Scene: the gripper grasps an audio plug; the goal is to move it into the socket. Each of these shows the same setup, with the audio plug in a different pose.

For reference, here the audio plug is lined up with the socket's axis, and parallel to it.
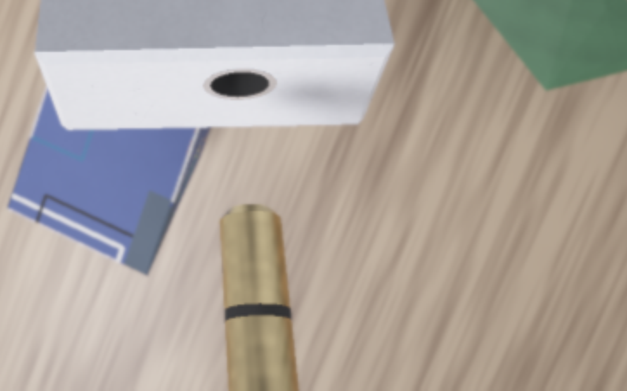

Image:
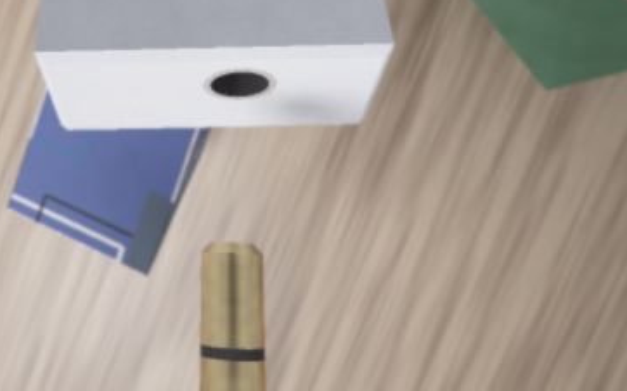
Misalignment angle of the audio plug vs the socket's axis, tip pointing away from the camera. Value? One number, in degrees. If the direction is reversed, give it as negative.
-12

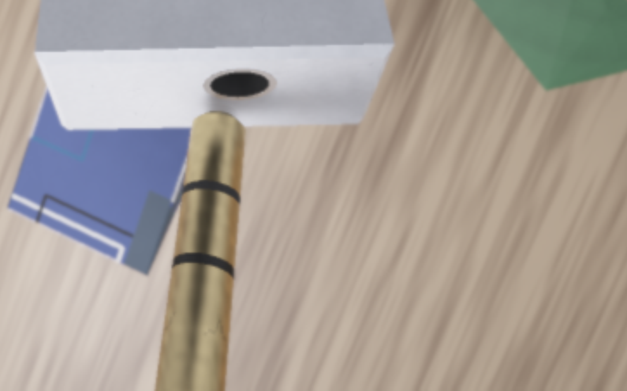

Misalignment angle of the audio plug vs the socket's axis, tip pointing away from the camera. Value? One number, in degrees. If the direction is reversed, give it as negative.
10
